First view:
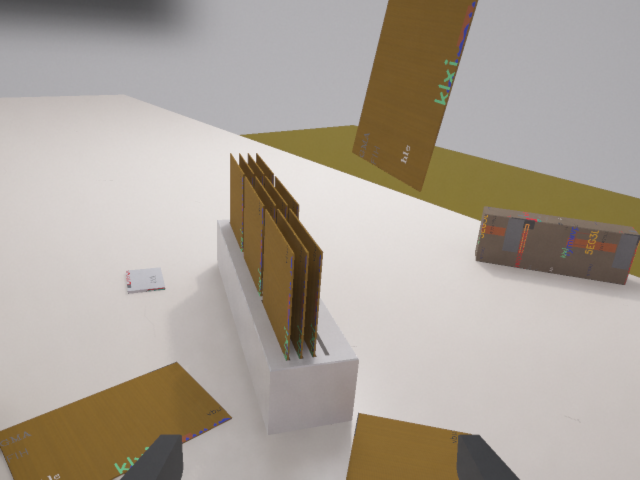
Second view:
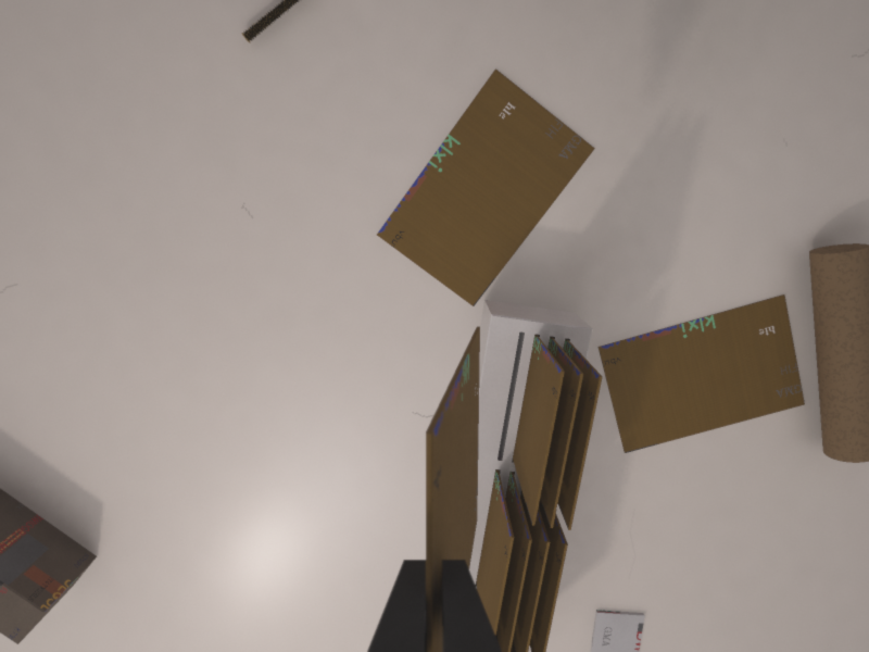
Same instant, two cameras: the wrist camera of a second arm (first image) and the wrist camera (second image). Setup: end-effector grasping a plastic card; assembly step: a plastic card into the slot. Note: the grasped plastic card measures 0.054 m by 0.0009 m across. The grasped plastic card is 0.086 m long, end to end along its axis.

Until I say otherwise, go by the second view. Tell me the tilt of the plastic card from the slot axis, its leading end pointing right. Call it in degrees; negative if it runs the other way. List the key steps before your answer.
Leading end at (477, 425)
50 mm back along its center line: (457, 508)
If it were straight, that would be at (494, 520)
The difference has a component of 31.6 px left
At about 5.26 px/mm, that's 31.6 / 5.26 = 6.0 mm
Its tail end leans asin(6.0 / 50) = 7° that way, so its leading end points right
Answer: 7
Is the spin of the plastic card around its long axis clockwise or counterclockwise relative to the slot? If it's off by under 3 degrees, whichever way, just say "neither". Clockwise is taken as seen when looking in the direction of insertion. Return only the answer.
counterclockwise
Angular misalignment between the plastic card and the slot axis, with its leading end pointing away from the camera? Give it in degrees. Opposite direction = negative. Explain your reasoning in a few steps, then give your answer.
Leading end at (477, 425)
50 mm back along its center line: (457, 508)
If it were straight, that would be at (494, 520)
The difference has a component of 20.4 px closer to the camera
At about 4.86 px/mm, that's 20.4 / 4.86 = 4.2 mm
Its tail end leans asin(4.2 / 50) = 5° that way, so its leading end points farther from the camera
Answer: 5
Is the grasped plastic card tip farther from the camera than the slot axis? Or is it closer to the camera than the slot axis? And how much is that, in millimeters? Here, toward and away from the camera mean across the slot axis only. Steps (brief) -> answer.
The second view: leading end at (477, 425), slot at (510, 397)
The first view: leading end at (382, 170), slot at (310, 323)
Let g be the gap along the axis, d the offset away from the second view's camera, and s the offset to the right in the second view
s ≈ -12.9 mm
In the second view it looks 3.9 mm out along the axis: 0.33 g + 0.94 d + 0.07 s = 3.9
In the first view it looks 65.8 mm out along the axis: 0.85 g + 0.38 d - 0.36 s = 65.8
Solving: g = 82.6 mm, d = -23.9 mm
Answer: 23.9 mm closer
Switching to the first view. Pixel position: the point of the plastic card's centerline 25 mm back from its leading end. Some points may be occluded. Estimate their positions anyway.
(398, 111)
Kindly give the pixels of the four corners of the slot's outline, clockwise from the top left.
(294, 297), (298, 296), (329, 354), (325, 355)
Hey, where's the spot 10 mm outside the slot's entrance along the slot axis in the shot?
(311, 305)
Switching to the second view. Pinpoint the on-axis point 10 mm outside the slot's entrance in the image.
(513, 405)
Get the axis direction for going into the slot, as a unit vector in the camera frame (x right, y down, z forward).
[0.00, -0.20, 0.98]
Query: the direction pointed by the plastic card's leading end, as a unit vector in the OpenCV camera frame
[0.14, -0.15, 0.98]
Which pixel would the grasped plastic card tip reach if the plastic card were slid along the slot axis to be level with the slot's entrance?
(463, 351)
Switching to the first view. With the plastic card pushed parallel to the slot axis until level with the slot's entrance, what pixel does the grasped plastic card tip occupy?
(363, 336)
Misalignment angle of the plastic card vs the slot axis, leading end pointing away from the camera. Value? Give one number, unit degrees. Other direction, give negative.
-2
